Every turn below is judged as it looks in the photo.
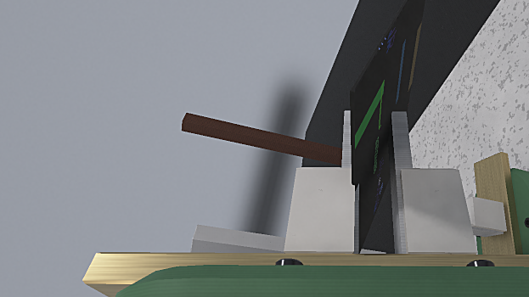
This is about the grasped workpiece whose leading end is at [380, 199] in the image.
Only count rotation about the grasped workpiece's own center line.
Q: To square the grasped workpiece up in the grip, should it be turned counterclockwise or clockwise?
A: counterclockwise

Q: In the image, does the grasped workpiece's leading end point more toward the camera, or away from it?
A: away

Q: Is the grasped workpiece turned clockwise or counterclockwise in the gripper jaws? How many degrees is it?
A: clockwise, 22°
